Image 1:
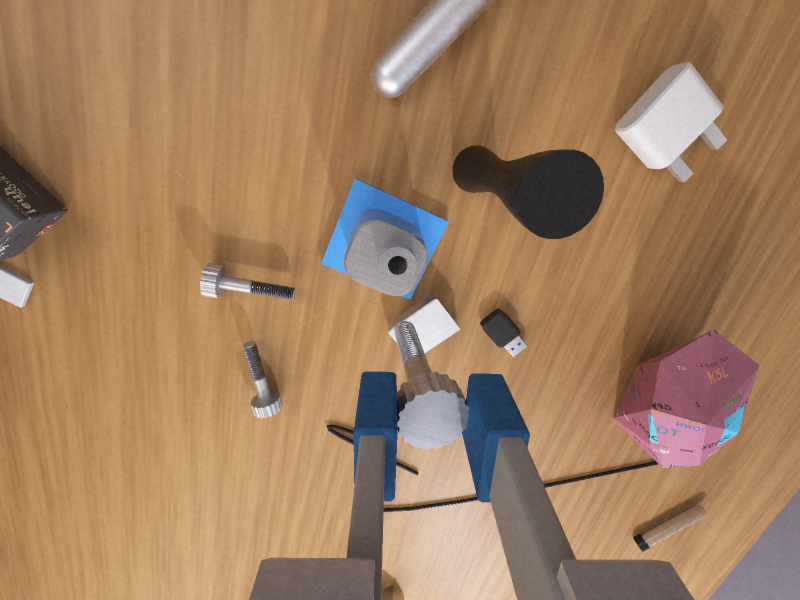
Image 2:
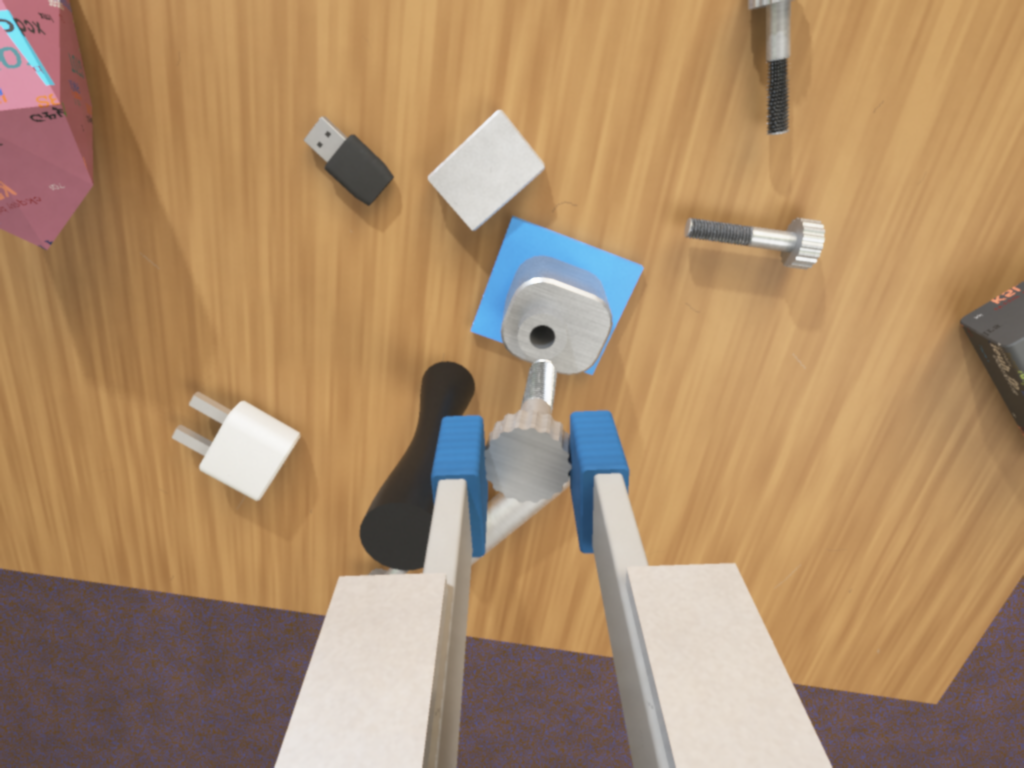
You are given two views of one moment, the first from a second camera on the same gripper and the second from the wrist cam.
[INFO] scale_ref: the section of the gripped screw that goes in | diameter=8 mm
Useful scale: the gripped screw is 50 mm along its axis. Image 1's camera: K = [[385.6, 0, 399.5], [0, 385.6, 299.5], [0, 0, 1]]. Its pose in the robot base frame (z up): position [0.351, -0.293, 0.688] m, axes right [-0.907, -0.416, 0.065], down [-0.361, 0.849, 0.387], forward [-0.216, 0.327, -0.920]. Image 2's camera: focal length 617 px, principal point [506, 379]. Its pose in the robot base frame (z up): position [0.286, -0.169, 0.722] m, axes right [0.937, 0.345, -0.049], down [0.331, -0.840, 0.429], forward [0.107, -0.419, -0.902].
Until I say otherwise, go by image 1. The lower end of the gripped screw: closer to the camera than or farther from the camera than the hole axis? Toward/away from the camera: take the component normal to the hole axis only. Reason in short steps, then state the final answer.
Image 1: tip at [404, 329], hole at [397, 265]
Image 2: tip at [543, 371], hole at [542, 337]
Let g be the gap along the axis, d the offset away from image 1's camera, and s the offset to the right in image 1
s ≈ -2.0 mm
In image 1 it looks 23.9 mm out along the axis: 0.31 g + 0.95 d + 0.02 s = 23.9
In image 2 it looks 9.8 mm out along the axis: 0.37 g - 0.91 d + 0.19 s = 9.8
Solving: g = 49.6 mm, d = 9.0 mm
=> Farther

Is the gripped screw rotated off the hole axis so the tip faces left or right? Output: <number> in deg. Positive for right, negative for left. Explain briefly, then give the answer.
Tip at [404, 329]
30 mm back along its center line: [419, 376]
If it were straight, that would be at [412, 375]
The difference has a component of 7.3 px right
At about 3.32 px/mm, that's 7.3 / 3.32 = 2.2 mm
Its rear end leans asin(2.2 / 30) = 4° that way, so its tip points left
=> -4

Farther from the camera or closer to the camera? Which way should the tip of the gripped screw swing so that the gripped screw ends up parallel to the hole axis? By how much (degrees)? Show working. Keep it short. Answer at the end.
If it were straight, the gripped screw would be seen about 28° from end-on
It's seen about 29° from end-on
Its rear end leans 29 - 28 = 1° farther from the camera, so its tip points closer to the camera
=> 1° farther
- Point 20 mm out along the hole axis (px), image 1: [400, 279]
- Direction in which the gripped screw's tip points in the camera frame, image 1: [-0.14, -0.40, 0.91]
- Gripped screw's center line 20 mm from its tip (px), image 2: [537, 403]
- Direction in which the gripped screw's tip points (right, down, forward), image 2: [0.13, -0.42, 0.90]
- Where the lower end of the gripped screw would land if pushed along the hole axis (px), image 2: [542, 313]
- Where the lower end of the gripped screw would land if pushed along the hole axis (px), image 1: [396, 283]

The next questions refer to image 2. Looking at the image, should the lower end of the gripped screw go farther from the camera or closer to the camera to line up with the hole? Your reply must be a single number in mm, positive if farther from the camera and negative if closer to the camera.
9.2

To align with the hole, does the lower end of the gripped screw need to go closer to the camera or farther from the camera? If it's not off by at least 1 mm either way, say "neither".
Farther
